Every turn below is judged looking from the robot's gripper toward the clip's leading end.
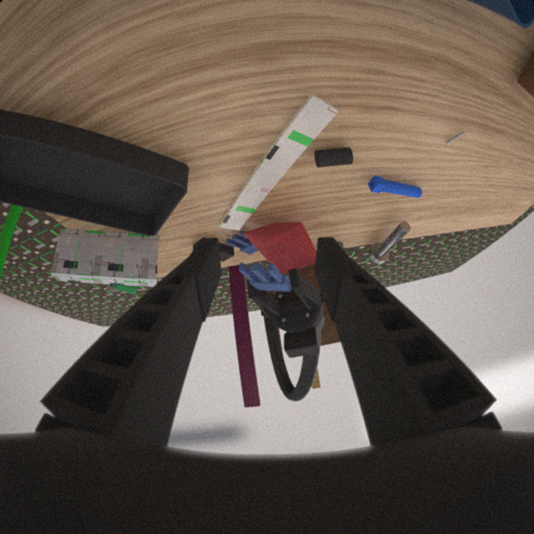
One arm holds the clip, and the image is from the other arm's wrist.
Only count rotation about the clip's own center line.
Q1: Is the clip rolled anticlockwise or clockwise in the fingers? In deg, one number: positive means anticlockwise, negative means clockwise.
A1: 16
